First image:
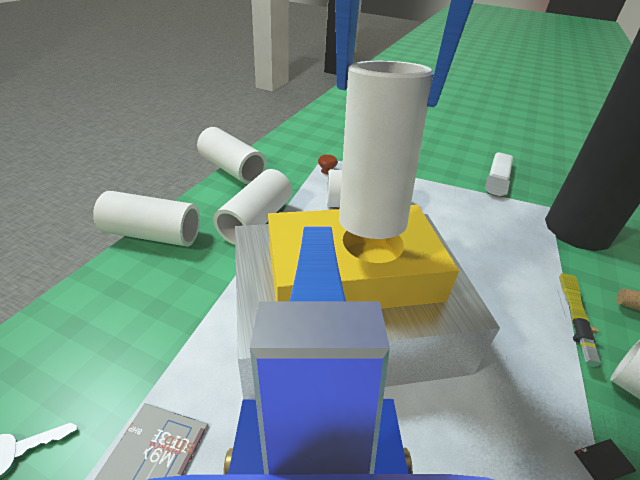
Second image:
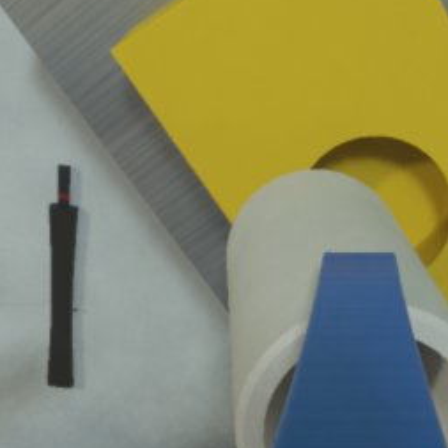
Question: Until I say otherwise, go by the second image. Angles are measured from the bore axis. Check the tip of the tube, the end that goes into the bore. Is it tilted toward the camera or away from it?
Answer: Away from it

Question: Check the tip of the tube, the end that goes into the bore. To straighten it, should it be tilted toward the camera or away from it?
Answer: Toward the camera

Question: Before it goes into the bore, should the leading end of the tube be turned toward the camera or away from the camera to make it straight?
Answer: toward

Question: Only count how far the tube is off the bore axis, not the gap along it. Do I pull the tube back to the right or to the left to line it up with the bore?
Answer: right

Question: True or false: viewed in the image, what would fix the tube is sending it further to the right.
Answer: True

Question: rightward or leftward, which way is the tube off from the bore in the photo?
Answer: leftward

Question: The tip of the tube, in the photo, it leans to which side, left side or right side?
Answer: left

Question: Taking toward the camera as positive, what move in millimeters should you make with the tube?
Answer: -1 mm

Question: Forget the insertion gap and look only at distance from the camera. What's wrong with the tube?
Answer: Too close to the camera.
